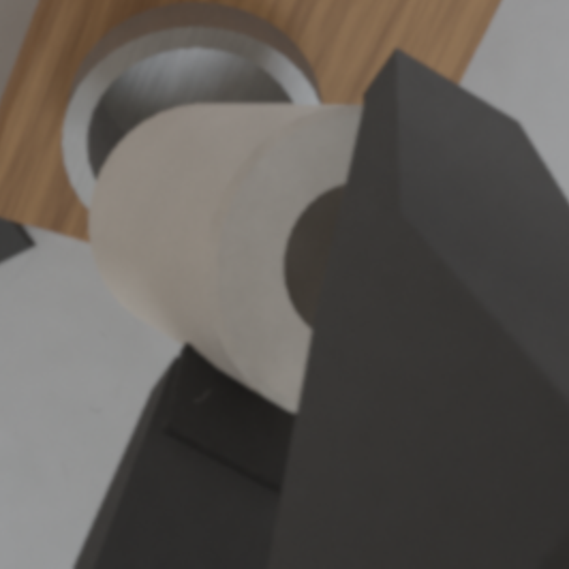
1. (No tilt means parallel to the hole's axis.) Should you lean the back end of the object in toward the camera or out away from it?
away
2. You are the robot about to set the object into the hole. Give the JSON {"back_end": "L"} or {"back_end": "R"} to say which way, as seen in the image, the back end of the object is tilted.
{"back_end": "R"}
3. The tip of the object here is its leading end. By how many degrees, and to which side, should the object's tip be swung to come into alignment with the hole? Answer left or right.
15 degrees, right
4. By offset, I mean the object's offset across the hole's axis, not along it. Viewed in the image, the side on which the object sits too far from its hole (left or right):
Right
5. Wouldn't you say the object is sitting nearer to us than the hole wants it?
No
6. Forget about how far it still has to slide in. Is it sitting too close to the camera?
No
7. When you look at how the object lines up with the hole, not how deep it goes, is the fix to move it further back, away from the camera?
No
